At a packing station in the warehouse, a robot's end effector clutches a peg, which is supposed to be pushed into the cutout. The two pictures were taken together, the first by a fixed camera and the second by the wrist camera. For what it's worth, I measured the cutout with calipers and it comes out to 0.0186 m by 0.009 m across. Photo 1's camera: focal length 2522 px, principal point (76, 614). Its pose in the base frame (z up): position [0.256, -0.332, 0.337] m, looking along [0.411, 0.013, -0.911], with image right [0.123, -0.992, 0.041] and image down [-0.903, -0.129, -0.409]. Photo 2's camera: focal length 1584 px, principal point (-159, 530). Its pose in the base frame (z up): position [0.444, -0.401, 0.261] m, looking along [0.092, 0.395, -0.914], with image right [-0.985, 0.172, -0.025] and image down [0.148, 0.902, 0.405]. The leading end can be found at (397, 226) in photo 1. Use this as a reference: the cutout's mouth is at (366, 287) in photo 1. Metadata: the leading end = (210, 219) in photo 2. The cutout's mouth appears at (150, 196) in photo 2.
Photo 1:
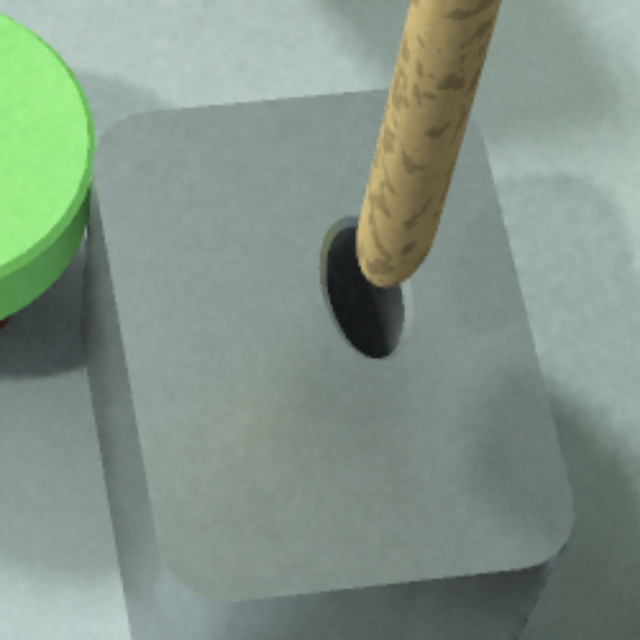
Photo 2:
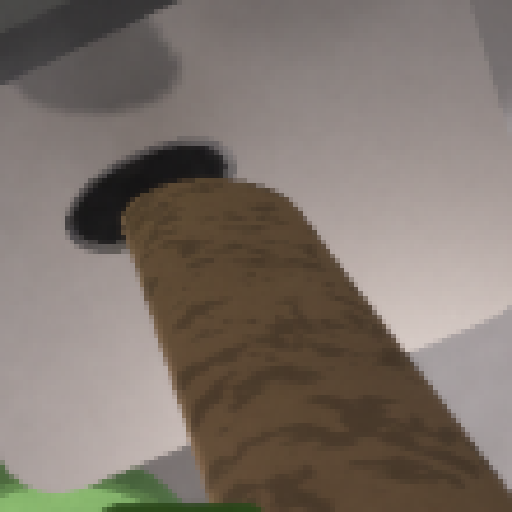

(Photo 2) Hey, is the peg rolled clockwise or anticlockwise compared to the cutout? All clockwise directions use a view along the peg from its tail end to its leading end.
Clockwise
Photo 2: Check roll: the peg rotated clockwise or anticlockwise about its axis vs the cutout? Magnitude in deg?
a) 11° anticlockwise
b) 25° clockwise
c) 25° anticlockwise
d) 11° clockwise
b
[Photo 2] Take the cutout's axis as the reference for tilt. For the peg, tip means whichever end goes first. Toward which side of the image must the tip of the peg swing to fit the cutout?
Left
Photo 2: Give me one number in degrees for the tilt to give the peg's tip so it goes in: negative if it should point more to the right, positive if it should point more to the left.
+3°
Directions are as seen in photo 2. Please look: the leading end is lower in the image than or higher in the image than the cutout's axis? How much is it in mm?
1.7 mm higher
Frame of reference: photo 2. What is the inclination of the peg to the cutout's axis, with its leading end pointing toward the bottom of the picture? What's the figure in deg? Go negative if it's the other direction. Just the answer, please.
-1
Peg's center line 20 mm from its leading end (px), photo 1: (426, 113)
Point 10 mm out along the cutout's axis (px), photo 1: (378, 242)
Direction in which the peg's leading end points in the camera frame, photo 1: [-0.04, 0.46, 0.89]
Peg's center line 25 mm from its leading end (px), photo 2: (246, 288)
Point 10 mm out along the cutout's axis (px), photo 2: (164, 216)
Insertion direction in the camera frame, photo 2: [0.03, -0.40, 0.91]
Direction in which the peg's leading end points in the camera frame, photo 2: [0.08, -0.42, 0.90]
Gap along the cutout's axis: 18.8 mm
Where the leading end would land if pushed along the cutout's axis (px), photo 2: (179, 182)
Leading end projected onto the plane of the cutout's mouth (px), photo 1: (373, 313)
